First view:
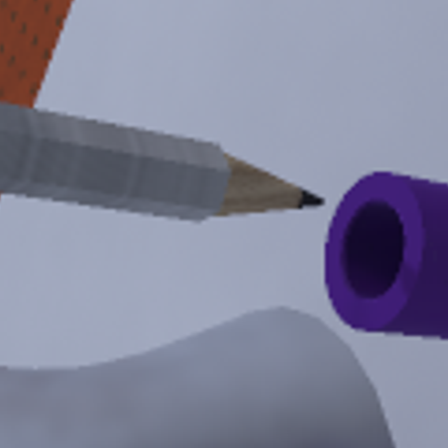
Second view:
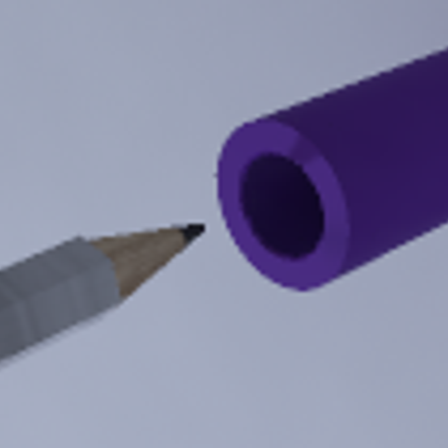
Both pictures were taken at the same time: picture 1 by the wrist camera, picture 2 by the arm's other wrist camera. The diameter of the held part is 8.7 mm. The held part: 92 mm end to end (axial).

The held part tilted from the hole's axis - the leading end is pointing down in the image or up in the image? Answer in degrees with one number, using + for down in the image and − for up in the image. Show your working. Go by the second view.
Leading end at (202, 227)
20 mm back along its center line: (47, 298)
If it were straight, that would be at (47, 293)
The difference has a component of 4.2 px down in the image
At about 10.79 px/mm, that's 4.2 / 10.79 = 0.4 mm
Its tail end leans asin(0.4 / 20) = 1° that way, so its leading end points up in the image
Final answer: -1
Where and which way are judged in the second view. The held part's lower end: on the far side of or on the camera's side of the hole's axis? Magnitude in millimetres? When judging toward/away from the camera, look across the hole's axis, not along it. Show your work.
The second view: leading end at (202, 227), hole at (280, 206)
The first view: leading end at (321, 202), hole at (371, 250)
Let g be the gap along the axis, d the offset away from the second view's camera, and s the offset downward in the second view
s ≈ -1.2 mm
In the second view it looks 8.1 mm out along the axis: 0.75 g + 0.66 d = 8.1
In the first view it looks -4.6 mm across the axis (down is positive): -0.78 d + 0.63 s = -4.6
Solving: g = 6.5 mm, d = 4.9 mm
Final answer: Far side, 4.9 mm
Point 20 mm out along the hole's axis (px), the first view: (223, 228)
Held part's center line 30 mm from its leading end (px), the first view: (75, 160)
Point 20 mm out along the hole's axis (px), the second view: (133, 270)
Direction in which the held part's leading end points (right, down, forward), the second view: [0.63, -0.39, 0.68]
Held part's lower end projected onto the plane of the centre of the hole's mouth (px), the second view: (247, 208)
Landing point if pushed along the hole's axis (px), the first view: (366, 210)
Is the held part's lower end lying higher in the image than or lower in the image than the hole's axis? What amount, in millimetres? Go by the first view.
Higher, 4.5 mm
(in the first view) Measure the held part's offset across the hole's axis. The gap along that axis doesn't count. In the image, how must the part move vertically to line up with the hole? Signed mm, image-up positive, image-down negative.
-4.5 mm
